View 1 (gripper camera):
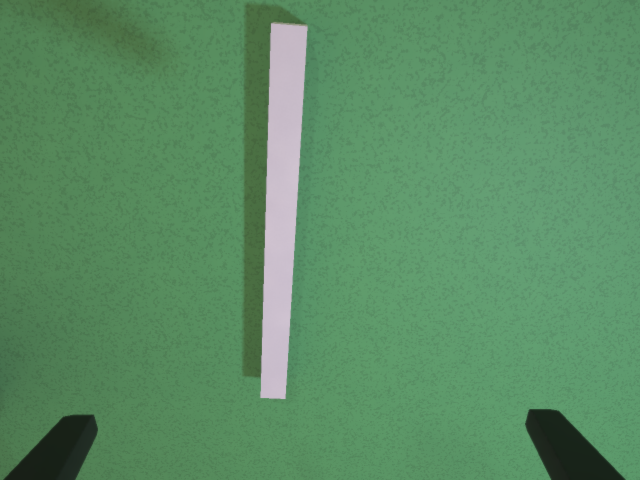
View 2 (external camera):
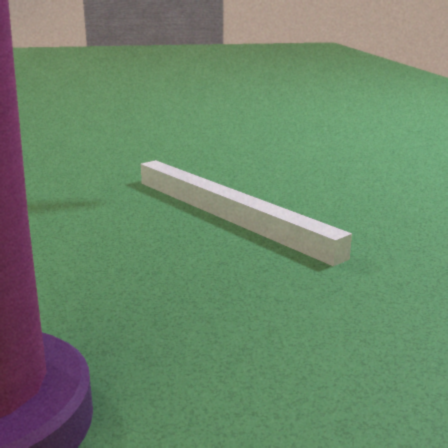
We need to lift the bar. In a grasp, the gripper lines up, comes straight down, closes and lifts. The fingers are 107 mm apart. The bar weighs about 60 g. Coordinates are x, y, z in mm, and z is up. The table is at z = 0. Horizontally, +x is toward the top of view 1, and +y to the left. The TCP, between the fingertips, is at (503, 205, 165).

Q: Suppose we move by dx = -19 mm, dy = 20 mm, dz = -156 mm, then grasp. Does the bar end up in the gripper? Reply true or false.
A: true

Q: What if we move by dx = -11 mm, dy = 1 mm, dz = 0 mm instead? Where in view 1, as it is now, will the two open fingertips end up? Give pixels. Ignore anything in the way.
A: (102, 454) and (515, 448)

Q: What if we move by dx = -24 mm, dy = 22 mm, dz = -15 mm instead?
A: (58, 440) and (417, 436)

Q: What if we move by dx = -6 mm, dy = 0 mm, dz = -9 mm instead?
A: (114, 412) and (508, 407)

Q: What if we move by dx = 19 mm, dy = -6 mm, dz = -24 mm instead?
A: (138, 303) and (526, 300)

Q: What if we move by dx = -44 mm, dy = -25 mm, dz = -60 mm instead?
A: (241, 383) and (506, 380)
